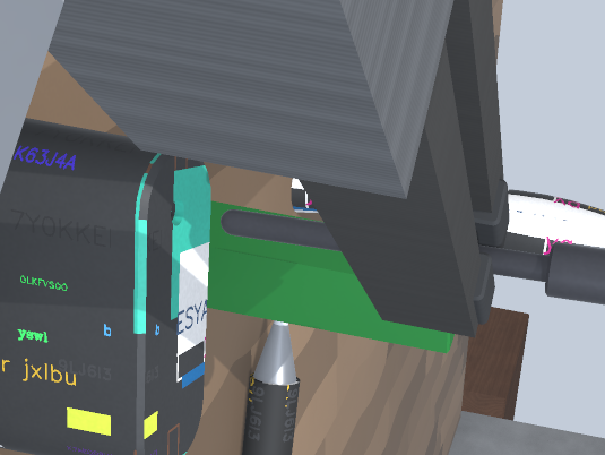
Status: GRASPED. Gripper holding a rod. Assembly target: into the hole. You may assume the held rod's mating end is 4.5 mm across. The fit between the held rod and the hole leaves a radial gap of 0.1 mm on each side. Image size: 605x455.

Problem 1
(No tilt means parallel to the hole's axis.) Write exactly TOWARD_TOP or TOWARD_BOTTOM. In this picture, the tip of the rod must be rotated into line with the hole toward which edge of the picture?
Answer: TOWARD_TOP
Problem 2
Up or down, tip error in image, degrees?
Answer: Down 2.1°
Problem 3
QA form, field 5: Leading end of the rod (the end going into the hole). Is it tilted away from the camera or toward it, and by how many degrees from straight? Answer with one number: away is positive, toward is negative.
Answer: 2.2°
